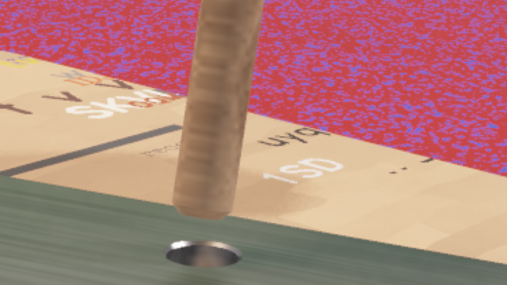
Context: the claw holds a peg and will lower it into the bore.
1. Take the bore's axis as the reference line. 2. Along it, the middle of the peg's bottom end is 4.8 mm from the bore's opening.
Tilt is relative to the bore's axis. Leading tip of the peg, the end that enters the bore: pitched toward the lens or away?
Toward the lens

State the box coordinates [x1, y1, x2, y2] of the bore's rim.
[166, 241, 239, 266]

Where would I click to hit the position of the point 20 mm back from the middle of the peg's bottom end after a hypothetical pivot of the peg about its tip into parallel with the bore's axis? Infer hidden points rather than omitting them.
[208, 54]

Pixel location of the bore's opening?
[202, 253]

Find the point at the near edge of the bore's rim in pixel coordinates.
[202, 266]

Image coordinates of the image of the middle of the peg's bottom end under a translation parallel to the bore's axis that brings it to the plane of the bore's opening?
[198, 253]

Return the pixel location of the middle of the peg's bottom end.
[200, 216]

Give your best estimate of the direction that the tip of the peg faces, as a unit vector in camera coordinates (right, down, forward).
[-0.15, 0.98, 0.11]

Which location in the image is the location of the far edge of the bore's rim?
[203, 241]

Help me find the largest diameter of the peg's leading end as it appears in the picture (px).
42 px

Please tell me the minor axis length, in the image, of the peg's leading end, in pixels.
4 px

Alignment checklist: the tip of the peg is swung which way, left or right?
left

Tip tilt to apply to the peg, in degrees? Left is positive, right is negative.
-6°

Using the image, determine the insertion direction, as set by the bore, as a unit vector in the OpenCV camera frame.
[-0.06, 0.94, 0.33]

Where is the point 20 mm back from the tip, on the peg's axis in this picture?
[225, 51]
